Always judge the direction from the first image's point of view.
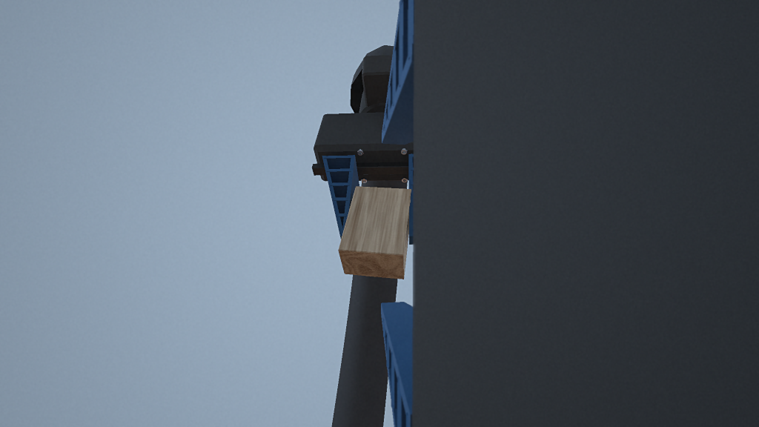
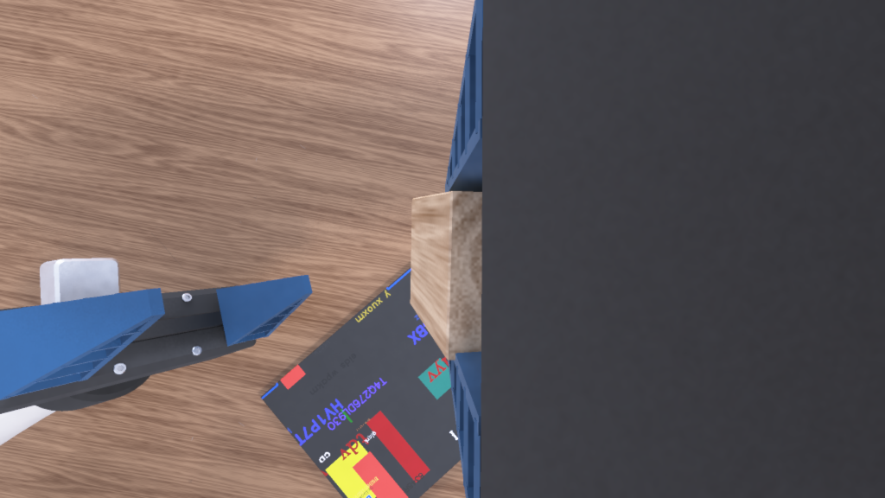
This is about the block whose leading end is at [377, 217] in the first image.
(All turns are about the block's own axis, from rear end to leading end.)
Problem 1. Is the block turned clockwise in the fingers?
Yes
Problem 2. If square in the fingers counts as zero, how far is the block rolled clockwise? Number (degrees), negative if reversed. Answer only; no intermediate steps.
5
